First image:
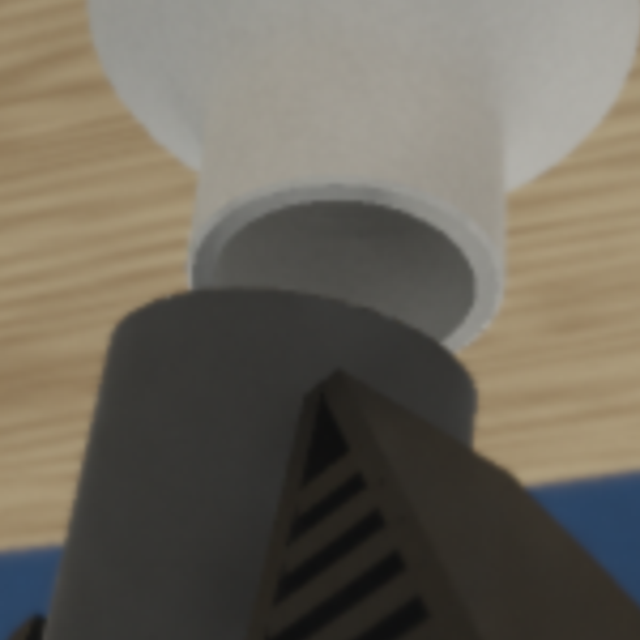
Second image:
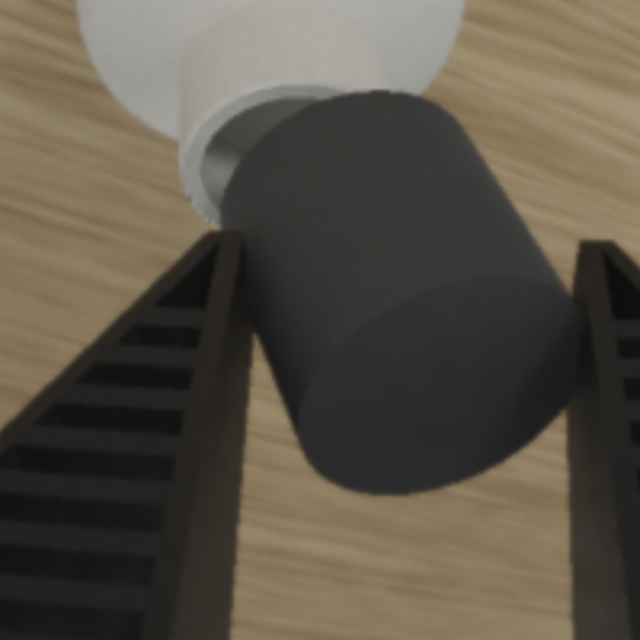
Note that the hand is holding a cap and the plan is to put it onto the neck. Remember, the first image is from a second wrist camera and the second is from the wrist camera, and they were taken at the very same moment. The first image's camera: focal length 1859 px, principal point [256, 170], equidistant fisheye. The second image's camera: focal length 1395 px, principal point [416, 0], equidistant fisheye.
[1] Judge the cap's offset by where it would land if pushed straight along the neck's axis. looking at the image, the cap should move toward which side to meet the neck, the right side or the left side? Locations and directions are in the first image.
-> the right side

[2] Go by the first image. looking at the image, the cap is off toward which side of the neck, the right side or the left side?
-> the left side

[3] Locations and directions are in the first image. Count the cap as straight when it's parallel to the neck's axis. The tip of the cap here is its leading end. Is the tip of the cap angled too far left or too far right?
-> Too far right

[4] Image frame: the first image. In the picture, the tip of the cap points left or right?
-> right

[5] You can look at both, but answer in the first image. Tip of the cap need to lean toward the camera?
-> No

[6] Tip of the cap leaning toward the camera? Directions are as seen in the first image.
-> Yes

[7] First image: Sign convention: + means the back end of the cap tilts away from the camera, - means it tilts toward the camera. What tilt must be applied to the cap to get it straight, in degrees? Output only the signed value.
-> -11

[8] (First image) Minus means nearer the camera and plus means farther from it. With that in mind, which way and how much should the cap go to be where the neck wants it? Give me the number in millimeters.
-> -3.9 mm
